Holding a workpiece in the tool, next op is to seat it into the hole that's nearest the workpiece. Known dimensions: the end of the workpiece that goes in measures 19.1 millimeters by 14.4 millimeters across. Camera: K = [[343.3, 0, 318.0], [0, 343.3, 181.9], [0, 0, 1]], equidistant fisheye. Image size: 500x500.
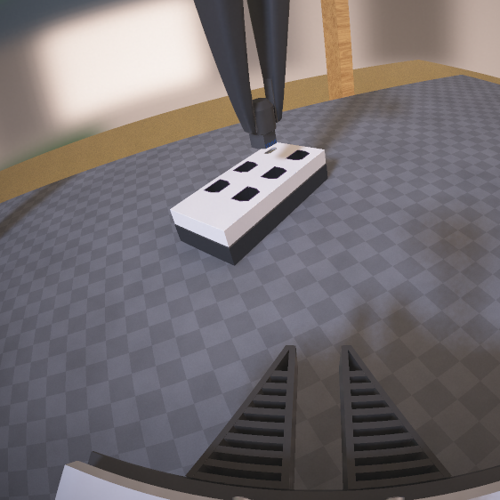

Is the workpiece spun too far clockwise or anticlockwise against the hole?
clockwise

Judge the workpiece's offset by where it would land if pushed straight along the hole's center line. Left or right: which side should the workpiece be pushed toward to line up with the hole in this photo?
right

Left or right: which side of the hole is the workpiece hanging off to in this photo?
left
